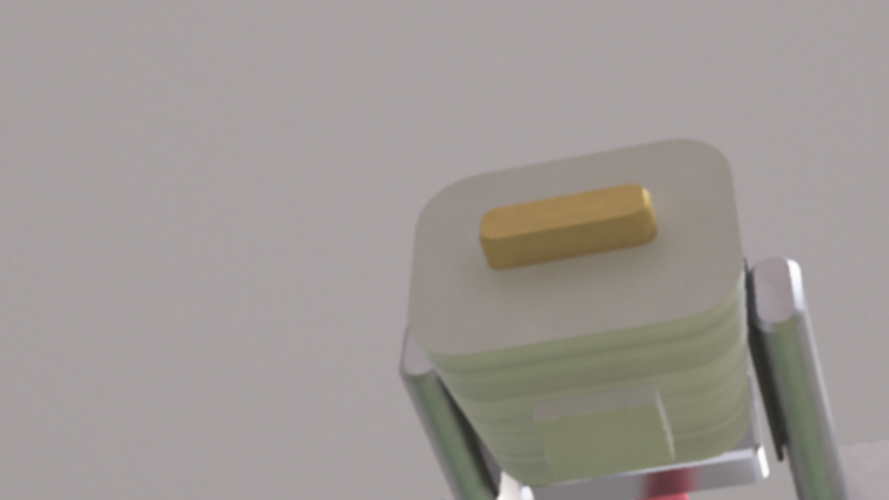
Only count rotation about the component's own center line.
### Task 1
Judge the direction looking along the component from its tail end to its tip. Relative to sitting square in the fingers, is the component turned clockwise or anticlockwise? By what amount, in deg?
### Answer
2° clockwise

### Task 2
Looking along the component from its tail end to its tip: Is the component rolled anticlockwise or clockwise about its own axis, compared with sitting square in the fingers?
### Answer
Clockwise

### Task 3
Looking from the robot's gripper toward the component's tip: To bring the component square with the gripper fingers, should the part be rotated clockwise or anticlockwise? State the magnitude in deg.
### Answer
2° anticlockwise
